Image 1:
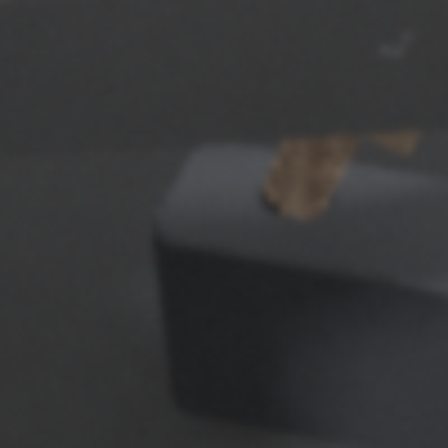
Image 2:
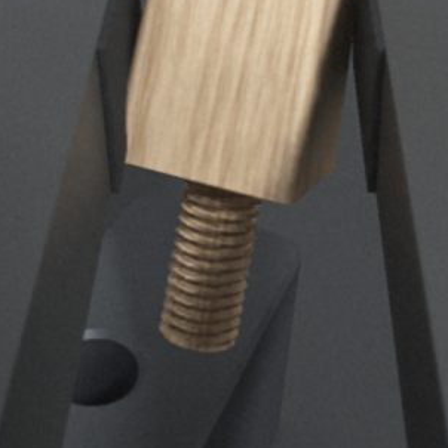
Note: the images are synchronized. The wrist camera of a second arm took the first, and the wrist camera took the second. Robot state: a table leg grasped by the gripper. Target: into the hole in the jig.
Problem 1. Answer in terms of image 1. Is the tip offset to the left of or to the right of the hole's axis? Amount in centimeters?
left, 0.07 cm
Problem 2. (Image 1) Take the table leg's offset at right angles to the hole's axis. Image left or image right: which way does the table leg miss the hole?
Image left
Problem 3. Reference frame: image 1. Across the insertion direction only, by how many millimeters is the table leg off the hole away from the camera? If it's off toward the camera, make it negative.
-13.2 mm
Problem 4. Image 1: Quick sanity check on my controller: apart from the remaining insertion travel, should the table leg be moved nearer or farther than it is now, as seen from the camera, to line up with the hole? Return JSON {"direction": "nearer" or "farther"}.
{"direction": "farther"}
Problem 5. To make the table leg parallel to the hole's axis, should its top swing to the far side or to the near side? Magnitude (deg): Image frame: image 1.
far side, 4°
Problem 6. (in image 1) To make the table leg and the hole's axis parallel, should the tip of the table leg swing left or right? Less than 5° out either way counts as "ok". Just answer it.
right
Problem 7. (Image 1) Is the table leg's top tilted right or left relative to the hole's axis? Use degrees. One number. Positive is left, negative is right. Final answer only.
-22
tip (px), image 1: (293, 197)
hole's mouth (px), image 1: (298, 193)
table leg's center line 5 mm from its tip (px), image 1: (305, 172)
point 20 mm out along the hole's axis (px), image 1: (295, 83)
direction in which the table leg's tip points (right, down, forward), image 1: [-0.43, 0.57, 0.70]
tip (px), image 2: (197, 335)
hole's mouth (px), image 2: (94, 366)
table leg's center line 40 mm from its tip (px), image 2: (252, 24)
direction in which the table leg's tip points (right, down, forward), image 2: [-0.17, 0.97, 0.15]
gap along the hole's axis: 0.84 cm
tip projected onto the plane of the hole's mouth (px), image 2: (194, 382)
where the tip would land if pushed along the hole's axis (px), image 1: (294, 242)
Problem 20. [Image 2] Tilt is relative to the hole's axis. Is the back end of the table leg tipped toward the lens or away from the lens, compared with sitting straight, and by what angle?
Away from the lens, 22°
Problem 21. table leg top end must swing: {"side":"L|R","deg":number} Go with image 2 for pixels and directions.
{"side":"L","deg":7}
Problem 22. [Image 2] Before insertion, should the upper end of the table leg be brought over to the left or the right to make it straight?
left
